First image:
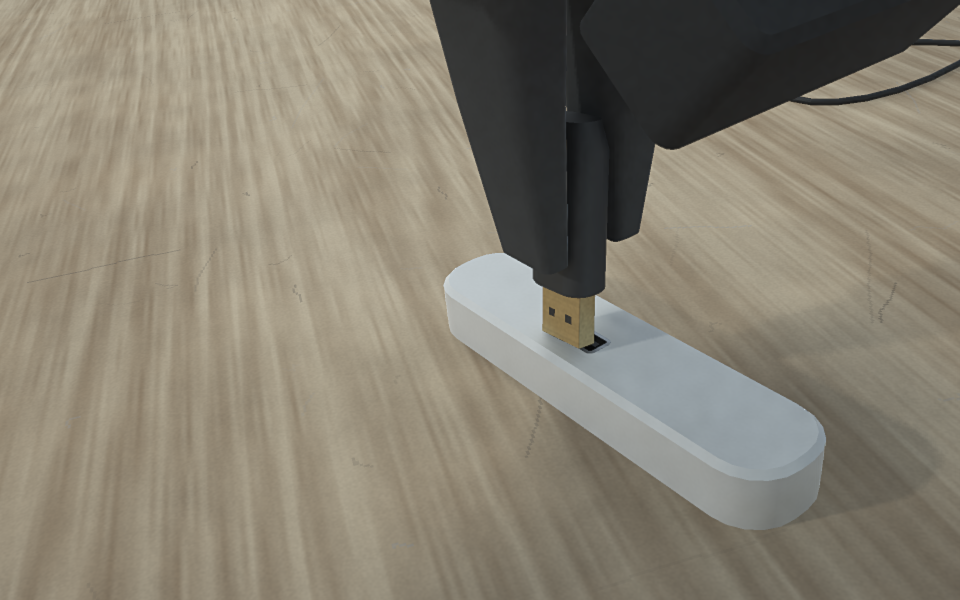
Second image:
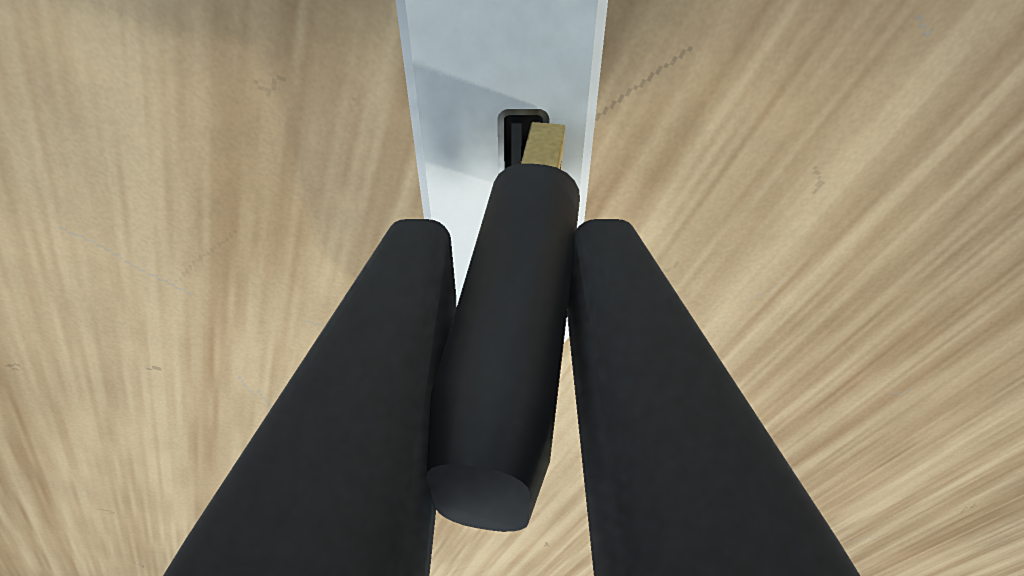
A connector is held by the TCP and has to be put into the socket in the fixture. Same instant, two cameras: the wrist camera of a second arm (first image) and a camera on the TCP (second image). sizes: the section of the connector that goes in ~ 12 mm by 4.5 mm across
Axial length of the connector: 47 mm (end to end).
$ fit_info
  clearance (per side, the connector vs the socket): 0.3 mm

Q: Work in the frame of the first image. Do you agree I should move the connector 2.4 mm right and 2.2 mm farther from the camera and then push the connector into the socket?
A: No. Swing the connector's rear end 3° left and 10° closer to the camera, pivoting on its tip. Then make that move, and slide it straight in.
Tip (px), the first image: [567, 337]
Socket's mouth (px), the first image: [578, 335]
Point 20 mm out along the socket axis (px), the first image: [575, 254]
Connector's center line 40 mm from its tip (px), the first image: [570, 152]
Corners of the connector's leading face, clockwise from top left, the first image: [541, 331], [557, 326], [594, 343], [578, 349]
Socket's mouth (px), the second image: [522, 158]
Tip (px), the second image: [546, 161]
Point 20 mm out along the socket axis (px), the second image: [525, 247]
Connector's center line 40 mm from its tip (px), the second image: [495, 421]
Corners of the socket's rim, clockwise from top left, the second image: [503, 115], [543, 115], [539, 197], [504, 197]
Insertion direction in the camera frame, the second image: [0.00, -0.67, 0.74]
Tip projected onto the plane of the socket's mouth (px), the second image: [546, 158]
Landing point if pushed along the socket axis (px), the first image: [567, 341]
